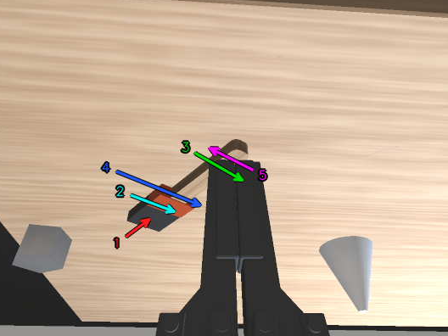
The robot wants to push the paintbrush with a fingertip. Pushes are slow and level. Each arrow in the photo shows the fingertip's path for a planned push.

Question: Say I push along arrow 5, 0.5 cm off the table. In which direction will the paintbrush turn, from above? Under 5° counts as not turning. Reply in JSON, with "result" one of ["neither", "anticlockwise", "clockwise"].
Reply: {"result": "anticlockwise"}
